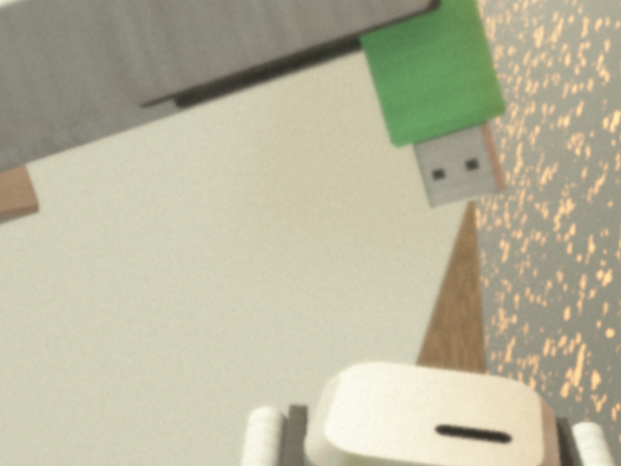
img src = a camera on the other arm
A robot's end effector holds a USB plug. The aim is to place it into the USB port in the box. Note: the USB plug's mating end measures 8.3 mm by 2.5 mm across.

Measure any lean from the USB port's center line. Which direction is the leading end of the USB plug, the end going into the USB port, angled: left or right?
right

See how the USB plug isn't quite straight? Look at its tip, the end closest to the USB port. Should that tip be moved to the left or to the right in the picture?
Left

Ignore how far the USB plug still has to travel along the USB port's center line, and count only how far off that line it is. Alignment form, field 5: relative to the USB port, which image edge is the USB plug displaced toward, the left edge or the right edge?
Left edge

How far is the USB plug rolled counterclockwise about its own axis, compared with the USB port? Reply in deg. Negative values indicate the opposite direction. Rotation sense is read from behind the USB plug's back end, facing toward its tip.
-18

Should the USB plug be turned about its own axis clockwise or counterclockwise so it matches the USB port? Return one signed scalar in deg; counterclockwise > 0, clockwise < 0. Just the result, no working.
+18

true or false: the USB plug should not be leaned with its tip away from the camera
false

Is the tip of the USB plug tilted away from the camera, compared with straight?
No

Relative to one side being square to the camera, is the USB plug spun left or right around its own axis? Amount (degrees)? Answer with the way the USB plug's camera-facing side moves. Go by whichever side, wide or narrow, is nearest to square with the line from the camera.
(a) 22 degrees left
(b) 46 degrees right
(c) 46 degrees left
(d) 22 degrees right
a
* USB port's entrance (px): (473, 433)
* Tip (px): (468, 200)
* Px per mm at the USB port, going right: 9.2
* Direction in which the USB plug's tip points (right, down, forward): [0.29, 0.95, 0.13]
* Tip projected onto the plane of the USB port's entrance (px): (441, 429)
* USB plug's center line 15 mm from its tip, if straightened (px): (486, 46)
